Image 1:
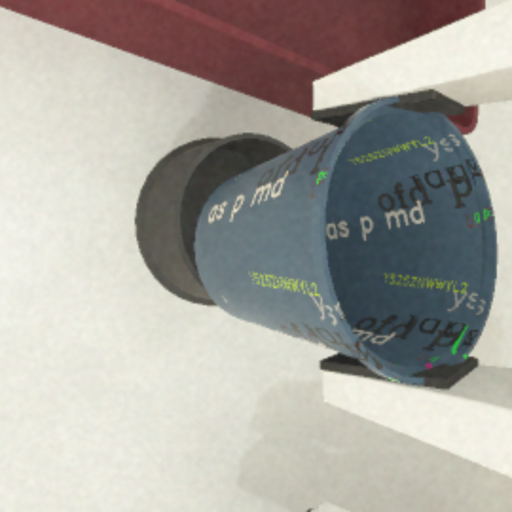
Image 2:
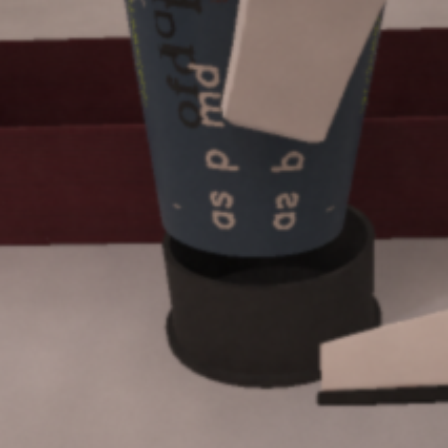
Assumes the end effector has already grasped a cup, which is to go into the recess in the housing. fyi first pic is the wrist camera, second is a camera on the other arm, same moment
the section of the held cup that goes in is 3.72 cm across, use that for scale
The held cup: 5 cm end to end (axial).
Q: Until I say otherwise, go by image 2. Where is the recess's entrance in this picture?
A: (268, 235)
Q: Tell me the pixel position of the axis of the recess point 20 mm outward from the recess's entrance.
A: (263, 146)
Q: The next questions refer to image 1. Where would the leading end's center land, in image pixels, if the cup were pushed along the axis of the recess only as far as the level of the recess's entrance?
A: (245, 245)
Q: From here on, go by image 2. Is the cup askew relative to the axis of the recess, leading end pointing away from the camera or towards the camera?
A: towards
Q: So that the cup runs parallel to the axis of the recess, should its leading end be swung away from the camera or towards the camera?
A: away
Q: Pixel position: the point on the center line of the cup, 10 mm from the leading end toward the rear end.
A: (253, 171)
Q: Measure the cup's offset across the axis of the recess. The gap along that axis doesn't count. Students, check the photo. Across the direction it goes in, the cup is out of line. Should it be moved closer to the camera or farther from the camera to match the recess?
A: Farther
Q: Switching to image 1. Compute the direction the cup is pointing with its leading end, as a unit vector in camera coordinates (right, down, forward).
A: [-0.65, 0.12, 0.75]
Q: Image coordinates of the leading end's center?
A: (260, 245)
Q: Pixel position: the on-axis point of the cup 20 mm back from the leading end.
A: (313, 242)
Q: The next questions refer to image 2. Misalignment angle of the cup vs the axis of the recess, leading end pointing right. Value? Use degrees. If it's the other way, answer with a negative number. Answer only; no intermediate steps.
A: -5
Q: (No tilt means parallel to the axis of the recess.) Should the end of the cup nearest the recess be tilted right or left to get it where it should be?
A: right
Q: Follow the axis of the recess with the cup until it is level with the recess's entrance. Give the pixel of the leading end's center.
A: (255, 251)
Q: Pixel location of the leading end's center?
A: (253, 218)
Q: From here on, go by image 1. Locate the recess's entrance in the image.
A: (256, 218)
